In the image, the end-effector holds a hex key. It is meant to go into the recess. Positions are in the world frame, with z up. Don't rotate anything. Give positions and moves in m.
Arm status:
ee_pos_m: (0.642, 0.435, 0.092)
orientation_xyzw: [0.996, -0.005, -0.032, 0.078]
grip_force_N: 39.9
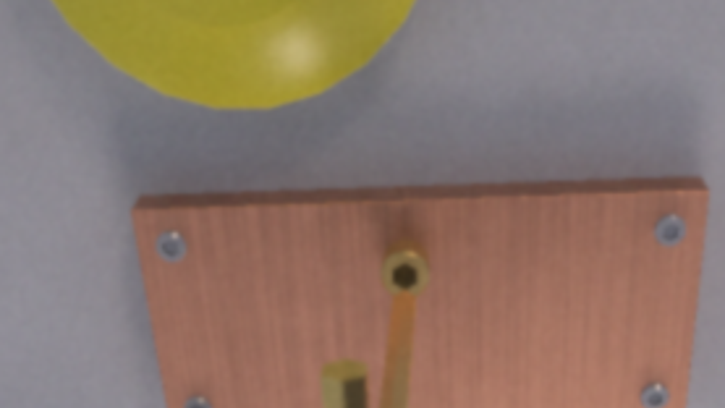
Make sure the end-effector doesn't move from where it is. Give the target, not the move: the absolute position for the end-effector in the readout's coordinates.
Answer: (0.642, 0.435, 0.092)
